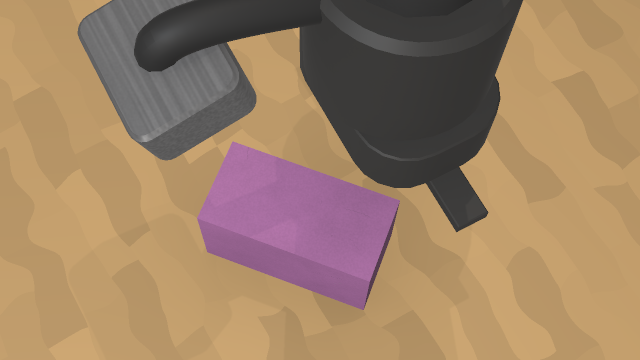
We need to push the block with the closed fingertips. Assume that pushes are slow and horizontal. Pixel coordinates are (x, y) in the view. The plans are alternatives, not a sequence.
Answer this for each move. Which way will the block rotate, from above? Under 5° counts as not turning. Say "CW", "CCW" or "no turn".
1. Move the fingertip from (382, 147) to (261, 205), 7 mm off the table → CCW
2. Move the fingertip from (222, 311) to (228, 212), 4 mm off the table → CW
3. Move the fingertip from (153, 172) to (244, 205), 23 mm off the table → no turn
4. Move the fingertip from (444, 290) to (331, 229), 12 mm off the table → CCW
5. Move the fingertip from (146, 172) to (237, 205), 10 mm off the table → no turn
